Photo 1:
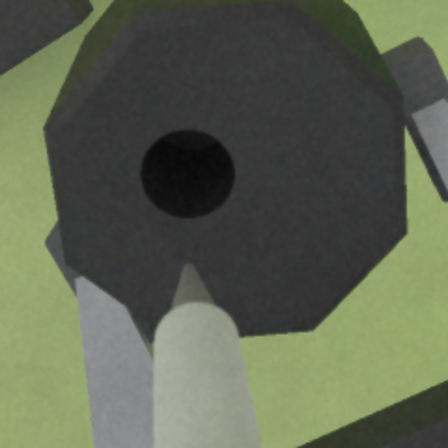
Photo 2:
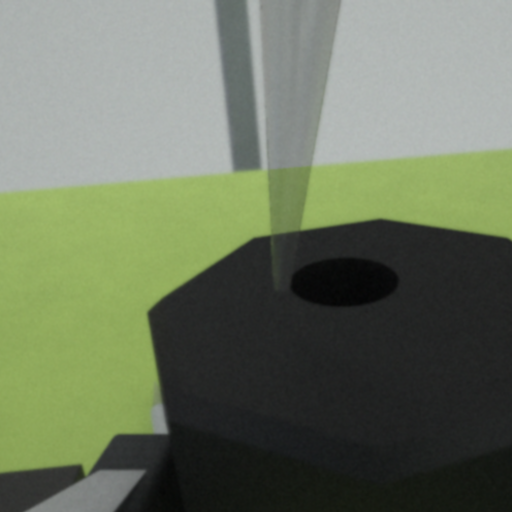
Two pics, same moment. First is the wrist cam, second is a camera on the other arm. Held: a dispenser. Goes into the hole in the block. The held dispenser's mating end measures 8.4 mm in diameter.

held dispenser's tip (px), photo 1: (188, 268)
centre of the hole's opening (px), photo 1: (187, 174)
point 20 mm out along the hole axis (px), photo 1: (184, 224)
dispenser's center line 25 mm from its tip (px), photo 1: (194, 319)
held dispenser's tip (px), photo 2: (281, 289)
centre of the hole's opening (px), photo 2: (344, 280)
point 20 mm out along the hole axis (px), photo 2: (339, 128)
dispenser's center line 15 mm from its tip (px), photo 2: (290, 154)
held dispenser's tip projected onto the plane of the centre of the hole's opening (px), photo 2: (285, 327)
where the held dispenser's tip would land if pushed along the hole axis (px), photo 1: (189, 255)
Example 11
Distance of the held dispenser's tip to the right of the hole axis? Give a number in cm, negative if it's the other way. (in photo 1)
0.09
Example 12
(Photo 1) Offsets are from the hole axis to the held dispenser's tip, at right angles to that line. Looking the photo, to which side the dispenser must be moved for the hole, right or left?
Left
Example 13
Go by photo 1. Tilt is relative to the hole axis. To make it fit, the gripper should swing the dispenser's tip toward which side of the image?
Right
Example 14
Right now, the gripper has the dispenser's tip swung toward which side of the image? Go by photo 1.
Left
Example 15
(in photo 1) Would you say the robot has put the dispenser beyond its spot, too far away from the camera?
Yes
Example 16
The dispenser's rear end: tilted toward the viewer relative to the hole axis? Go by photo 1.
yes
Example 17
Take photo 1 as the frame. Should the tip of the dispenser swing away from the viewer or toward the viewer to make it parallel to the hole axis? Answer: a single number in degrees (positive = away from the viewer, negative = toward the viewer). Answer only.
-9.4
